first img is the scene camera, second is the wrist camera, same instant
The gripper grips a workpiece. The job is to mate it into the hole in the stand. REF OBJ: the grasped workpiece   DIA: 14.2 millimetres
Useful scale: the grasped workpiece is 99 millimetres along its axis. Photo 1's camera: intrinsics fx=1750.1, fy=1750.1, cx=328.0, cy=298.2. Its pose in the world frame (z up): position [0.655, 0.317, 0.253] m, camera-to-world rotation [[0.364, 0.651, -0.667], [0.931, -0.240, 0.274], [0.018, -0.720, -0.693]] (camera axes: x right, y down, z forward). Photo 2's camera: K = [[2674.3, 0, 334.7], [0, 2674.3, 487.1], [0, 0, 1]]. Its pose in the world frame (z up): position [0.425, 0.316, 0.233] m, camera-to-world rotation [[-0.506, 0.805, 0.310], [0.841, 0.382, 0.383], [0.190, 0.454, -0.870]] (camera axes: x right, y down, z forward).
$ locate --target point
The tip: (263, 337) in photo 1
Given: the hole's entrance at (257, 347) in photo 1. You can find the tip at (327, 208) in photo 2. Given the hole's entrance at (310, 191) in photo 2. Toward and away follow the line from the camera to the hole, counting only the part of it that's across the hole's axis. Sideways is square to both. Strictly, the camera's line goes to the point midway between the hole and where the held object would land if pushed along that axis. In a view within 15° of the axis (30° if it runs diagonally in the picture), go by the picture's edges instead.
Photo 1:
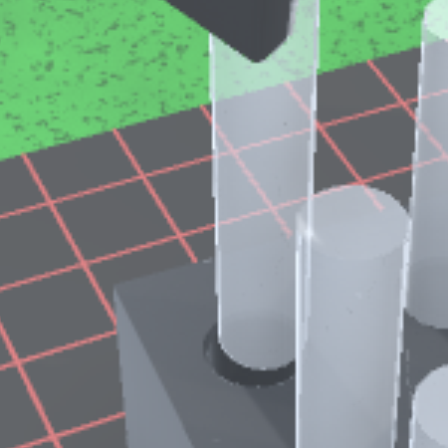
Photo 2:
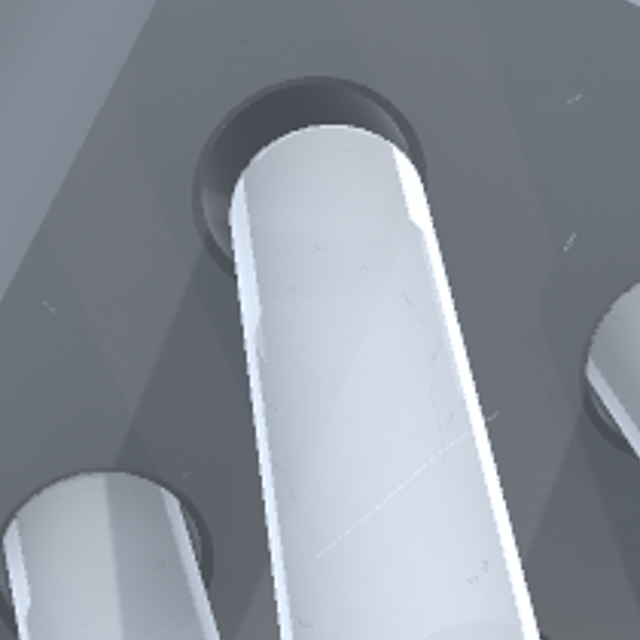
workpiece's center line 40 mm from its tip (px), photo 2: (384, 512)
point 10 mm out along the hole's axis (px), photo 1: (256, 302)

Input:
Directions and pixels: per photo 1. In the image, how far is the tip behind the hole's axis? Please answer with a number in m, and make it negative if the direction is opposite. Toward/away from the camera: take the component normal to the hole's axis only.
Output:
0.0003

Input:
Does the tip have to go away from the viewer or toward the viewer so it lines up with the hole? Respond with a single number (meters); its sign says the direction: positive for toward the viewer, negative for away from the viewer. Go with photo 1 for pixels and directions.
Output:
0.0003
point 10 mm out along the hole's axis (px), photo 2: (336, 242)
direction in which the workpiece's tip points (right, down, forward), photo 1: [-0.03, 0.62, 0.79]
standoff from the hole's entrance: 0.0021 m
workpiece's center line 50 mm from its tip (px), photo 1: (263, 117)
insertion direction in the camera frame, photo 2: [-0.19, -0.45, 0.87]
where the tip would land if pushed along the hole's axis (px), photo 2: (321, 197)
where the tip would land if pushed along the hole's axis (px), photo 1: (263, 346)

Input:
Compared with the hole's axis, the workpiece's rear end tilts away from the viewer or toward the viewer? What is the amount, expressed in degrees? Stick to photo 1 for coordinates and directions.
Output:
toward, 8 deg
